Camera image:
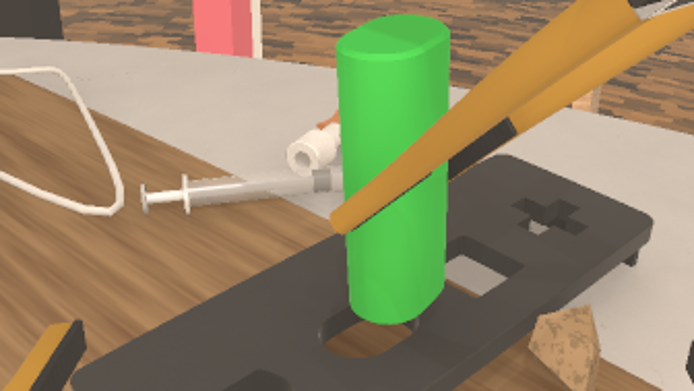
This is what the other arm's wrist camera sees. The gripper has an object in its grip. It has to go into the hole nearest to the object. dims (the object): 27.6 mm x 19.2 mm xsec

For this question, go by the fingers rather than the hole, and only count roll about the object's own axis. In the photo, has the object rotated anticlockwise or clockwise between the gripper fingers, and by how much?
It has rotated 10.2° anticlockwise between the fingers.
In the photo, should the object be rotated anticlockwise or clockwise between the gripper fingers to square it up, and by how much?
It should be rotated 10.2° clockwise between the fingers.
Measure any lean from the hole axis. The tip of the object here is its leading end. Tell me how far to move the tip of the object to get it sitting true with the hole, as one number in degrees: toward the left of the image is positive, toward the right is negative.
2.8°
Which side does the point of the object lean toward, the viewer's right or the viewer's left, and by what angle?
The viewer's right, 2.8°
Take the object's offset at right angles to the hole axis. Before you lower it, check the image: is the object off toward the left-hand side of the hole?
No
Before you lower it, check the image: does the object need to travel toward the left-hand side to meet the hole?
Yes
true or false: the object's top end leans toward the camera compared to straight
true
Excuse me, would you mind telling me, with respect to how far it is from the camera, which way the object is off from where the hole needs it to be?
Too far from the camera
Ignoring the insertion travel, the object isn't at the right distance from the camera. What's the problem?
It's too far from the camera.
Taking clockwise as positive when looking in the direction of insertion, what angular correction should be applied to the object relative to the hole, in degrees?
10.2°
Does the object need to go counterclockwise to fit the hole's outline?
No
